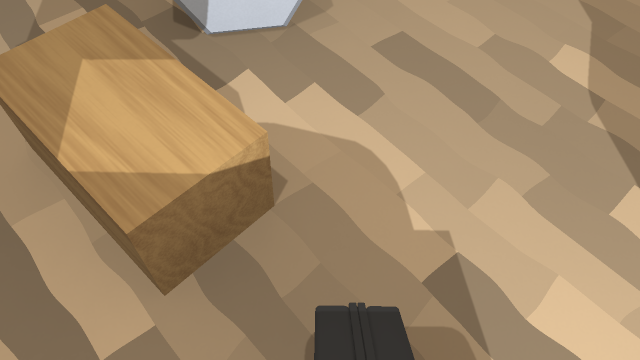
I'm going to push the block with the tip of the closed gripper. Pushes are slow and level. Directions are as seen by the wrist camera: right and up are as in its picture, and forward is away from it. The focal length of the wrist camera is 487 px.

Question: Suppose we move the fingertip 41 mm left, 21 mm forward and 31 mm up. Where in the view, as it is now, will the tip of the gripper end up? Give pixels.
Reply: [186, 190]

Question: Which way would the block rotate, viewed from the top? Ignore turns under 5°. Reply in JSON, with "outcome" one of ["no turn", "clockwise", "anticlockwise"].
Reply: {"outcome": "no turn"}

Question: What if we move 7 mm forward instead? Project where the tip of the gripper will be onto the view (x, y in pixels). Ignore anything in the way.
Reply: [352, 330]
